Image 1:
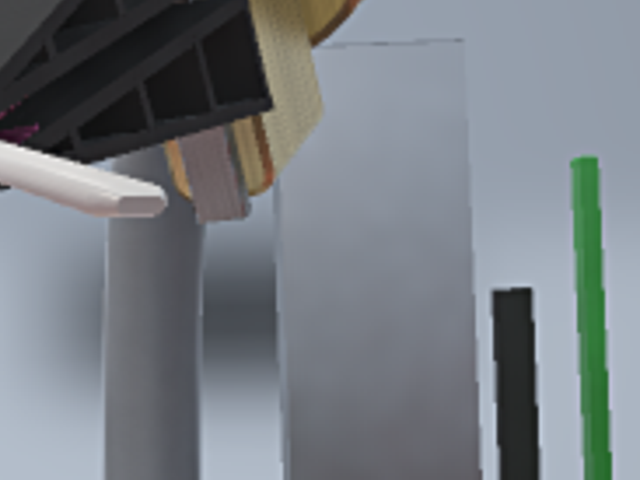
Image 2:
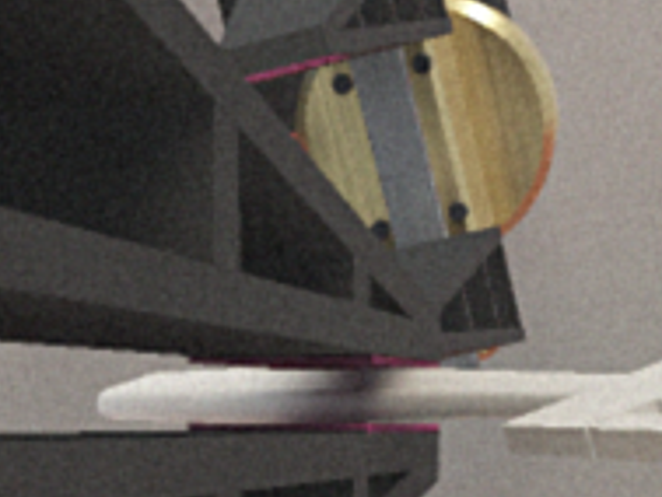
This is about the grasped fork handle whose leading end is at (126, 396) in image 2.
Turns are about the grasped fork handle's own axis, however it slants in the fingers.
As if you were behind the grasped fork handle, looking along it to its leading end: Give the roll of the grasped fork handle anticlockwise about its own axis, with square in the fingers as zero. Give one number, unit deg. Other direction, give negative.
19
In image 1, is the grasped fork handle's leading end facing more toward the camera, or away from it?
Toward
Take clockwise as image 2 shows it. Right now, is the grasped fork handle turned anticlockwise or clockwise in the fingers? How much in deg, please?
Anticlockwise, 19 degrees
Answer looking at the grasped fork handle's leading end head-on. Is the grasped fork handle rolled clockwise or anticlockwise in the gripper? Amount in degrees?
Clockwise, 19 degrees
